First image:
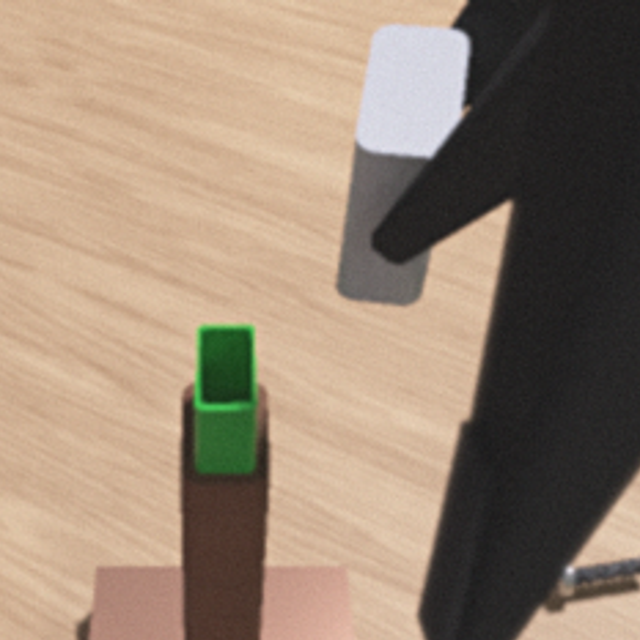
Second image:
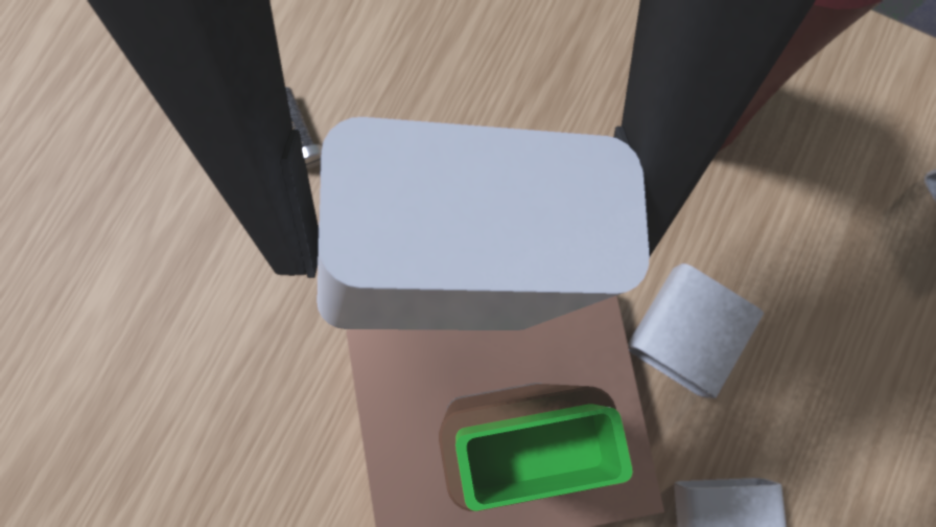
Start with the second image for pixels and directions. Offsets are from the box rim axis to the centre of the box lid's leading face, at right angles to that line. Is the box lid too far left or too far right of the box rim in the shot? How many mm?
Left, 18 mm
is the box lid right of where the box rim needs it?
no
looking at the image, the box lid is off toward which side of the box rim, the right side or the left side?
the left side
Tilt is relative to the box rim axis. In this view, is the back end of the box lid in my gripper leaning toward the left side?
No
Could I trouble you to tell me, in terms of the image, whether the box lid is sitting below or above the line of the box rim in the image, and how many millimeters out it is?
Above, 28 mm
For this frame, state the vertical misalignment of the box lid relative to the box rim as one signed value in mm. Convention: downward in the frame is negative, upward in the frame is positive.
+28 mm
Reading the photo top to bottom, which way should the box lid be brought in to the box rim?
Toward the bottom
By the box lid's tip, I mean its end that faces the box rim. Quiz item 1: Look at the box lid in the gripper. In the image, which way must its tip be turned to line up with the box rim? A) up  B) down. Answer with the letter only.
A
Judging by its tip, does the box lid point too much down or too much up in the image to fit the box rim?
down
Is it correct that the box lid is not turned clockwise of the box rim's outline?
No
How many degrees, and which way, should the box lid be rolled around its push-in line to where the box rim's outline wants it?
9.7° counterclockwise.
